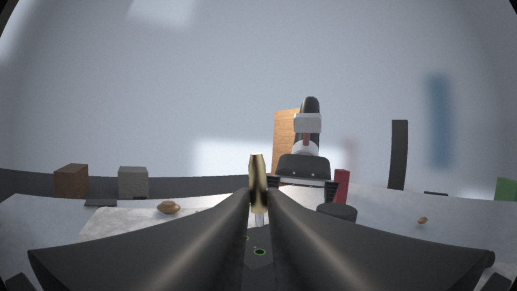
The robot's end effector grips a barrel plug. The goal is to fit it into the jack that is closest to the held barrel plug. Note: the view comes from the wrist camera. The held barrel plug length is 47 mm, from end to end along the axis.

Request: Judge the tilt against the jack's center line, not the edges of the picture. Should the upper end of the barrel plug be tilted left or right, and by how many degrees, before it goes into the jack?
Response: Right, 6 degrees
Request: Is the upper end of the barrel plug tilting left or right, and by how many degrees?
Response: Left, 6 degrees
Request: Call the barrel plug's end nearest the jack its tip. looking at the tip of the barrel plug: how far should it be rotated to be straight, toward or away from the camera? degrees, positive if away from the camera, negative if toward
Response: -5°
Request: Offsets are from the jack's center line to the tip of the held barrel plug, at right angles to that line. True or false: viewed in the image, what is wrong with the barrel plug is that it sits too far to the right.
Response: False
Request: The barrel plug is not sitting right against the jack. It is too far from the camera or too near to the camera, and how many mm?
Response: Too far from the camera, by 4 mm.
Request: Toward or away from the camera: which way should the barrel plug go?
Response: Toward the camera
